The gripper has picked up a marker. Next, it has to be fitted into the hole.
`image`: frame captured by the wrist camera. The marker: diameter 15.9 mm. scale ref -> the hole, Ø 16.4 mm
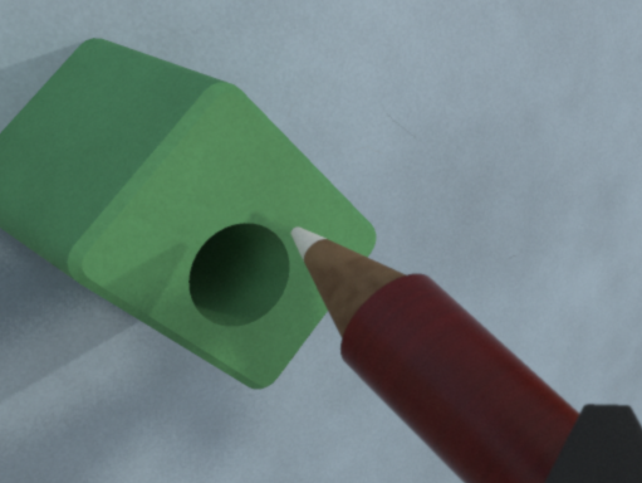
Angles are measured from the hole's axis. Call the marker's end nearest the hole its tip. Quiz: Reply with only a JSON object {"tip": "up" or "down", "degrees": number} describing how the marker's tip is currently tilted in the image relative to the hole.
{"tip": "up", "degrees": 14}
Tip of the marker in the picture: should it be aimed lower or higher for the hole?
lower
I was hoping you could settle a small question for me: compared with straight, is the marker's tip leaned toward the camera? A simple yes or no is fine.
Yes
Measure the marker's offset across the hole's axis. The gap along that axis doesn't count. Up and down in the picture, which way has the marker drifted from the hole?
Up
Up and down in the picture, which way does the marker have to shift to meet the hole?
Down
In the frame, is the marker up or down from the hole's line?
It's up from the line in the frame.
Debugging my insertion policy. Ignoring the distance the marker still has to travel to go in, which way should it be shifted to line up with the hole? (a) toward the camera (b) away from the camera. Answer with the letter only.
b
